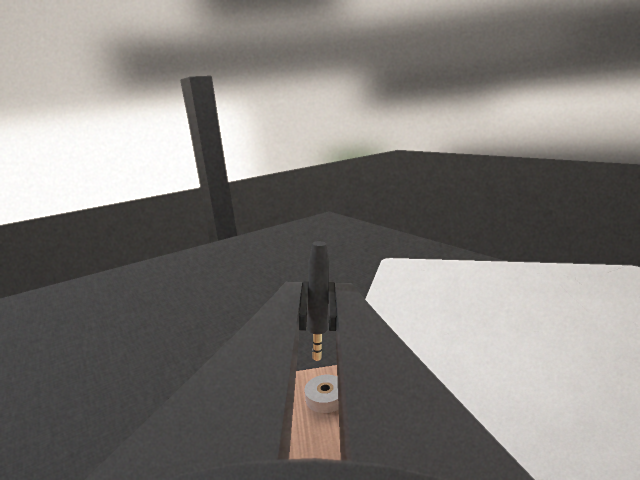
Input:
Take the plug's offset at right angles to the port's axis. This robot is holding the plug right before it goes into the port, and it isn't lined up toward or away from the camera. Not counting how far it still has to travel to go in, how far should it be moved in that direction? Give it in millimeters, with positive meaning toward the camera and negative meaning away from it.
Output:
-4.1 mm

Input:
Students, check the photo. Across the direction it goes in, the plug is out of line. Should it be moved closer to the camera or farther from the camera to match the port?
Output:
Farther

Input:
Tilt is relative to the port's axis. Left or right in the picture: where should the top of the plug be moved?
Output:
Left

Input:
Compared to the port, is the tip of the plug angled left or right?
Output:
Left.

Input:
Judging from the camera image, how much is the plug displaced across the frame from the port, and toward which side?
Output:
2.2 mm toward the left

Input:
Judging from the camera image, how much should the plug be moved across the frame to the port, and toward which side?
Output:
2.2 mm toward the right

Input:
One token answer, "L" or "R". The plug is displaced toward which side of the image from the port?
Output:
L

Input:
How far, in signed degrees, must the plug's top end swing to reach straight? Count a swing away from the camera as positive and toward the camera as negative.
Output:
+1.8°
